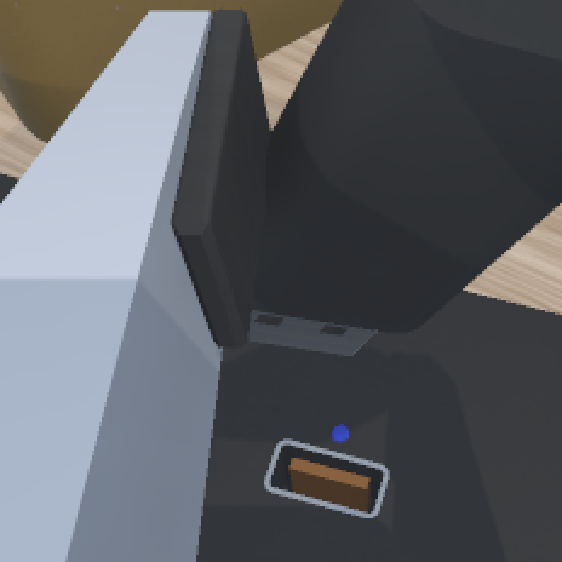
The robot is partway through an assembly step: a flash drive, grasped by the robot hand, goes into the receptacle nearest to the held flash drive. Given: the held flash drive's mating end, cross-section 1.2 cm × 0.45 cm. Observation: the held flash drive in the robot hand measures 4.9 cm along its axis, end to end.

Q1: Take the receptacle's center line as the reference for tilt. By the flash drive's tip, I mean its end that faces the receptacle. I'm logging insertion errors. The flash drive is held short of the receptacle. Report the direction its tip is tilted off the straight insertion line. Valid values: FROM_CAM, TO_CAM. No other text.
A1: FROM_CAM
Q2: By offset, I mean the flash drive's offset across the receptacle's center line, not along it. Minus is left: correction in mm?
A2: 2 mm
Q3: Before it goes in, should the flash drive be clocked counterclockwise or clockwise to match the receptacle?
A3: clockwise
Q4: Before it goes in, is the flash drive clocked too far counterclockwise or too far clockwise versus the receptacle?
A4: counterclockwise
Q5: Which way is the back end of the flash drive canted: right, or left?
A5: It's canted right.
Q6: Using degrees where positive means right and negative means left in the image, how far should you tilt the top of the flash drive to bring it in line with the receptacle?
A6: -17°
